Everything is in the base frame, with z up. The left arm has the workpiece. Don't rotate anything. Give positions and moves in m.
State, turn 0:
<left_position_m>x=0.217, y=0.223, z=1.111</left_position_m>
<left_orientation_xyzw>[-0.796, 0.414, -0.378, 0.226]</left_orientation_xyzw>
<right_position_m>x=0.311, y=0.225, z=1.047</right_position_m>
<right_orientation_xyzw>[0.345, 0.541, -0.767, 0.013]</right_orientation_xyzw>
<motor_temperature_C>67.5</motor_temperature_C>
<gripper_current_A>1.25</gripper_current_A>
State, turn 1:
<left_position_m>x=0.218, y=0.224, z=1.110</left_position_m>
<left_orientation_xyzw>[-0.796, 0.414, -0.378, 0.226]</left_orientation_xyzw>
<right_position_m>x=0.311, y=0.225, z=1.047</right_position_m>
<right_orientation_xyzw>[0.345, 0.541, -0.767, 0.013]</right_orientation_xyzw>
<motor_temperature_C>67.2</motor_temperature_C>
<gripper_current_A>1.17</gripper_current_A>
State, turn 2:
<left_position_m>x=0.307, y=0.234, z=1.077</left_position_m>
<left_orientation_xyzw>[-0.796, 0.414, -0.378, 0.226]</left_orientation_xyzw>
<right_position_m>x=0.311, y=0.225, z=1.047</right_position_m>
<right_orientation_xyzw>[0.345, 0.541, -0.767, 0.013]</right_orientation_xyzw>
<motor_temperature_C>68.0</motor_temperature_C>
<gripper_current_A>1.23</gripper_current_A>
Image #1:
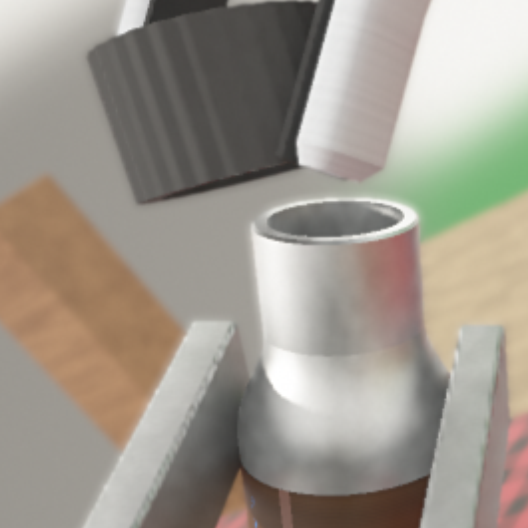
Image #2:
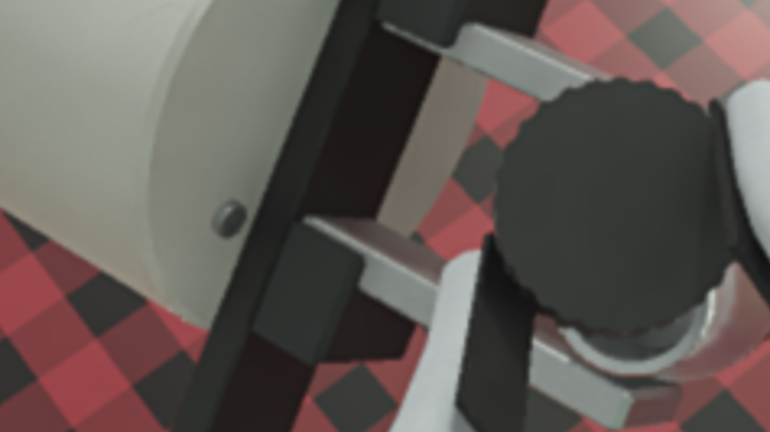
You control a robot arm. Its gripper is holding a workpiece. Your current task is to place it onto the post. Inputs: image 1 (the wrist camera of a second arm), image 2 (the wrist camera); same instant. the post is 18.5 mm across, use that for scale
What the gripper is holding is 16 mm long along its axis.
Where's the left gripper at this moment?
x=0.307, y=0.234, z=1.077

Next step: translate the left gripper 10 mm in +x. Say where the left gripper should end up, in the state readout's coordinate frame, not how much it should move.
x=0.317, y=0.234, z=1.077
